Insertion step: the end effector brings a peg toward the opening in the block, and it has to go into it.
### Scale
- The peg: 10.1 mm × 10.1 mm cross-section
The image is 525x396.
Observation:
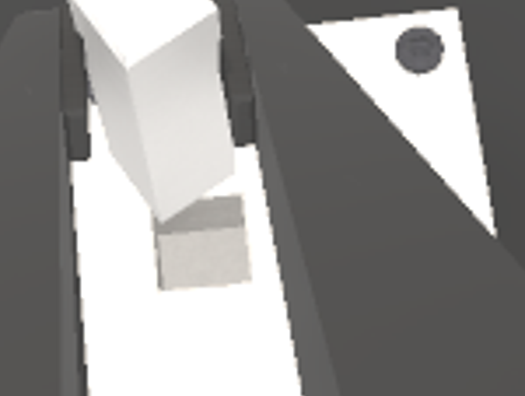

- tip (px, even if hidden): [173, 164]
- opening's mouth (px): [200, 241]
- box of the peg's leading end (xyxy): [118, 112, 229, 217]
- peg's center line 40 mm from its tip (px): [143, 13]
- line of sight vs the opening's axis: 19°
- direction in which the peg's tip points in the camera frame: [0.13, 0.42, 0.90]
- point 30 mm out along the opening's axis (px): [184, 152]
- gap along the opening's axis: 23.1 mm
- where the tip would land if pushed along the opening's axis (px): [186, 232]
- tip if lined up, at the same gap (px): [188, 174]
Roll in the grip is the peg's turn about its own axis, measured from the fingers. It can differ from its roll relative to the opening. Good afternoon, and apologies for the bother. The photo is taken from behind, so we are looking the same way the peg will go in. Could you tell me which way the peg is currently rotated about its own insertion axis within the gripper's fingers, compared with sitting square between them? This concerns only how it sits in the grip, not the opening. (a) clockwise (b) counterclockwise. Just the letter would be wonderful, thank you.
b
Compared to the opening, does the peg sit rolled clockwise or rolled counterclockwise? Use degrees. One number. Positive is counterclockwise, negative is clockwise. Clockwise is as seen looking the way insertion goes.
29
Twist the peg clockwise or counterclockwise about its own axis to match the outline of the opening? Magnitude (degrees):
clockwise, 29°
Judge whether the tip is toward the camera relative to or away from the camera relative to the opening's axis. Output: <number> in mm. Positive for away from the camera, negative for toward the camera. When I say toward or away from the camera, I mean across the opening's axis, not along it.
1.4
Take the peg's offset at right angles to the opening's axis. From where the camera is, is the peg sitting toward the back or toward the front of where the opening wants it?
back
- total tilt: 0°
